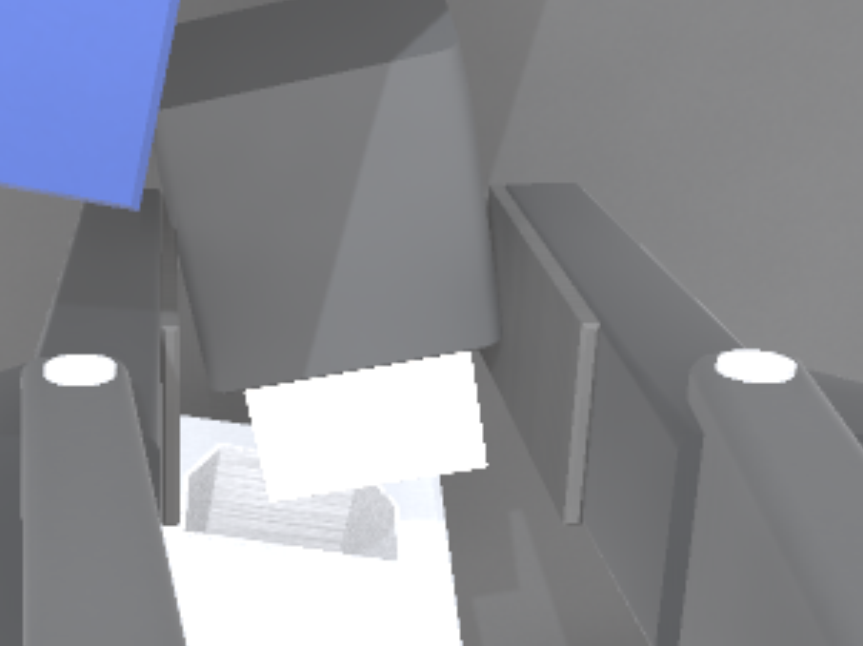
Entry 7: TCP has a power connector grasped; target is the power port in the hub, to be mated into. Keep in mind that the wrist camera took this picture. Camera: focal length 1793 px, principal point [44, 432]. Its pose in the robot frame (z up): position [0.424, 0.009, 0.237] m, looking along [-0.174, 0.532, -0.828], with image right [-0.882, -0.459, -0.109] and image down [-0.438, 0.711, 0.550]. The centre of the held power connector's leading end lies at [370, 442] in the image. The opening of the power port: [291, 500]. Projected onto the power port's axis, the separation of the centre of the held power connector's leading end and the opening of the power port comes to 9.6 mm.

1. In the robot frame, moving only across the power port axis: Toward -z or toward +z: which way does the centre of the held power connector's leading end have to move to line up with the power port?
-z

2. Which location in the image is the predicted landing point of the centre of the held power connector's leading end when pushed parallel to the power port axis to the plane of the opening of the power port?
[351, 520]

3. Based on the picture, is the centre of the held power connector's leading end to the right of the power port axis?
yes

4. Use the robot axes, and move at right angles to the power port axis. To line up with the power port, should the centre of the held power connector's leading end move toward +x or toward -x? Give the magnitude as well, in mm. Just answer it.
5.7 mm +x

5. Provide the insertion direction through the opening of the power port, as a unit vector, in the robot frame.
[-0.37, 0.93, 0.00]

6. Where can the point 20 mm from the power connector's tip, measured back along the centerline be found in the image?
[337, 264]

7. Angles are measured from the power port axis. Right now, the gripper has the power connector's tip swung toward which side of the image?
Right

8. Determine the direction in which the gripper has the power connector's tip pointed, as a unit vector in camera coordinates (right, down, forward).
[0.25, 0.82, 0.52]

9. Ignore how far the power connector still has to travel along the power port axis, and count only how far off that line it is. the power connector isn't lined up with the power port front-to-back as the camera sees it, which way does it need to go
back, away from the camera

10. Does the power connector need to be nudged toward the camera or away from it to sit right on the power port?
Away from it

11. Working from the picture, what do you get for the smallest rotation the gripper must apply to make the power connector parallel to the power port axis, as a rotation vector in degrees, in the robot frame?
[0, 0, -20]

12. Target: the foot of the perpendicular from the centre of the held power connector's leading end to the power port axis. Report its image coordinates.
[308, 422]

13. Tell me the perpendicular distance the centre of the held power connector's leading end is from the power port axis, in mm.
6.4
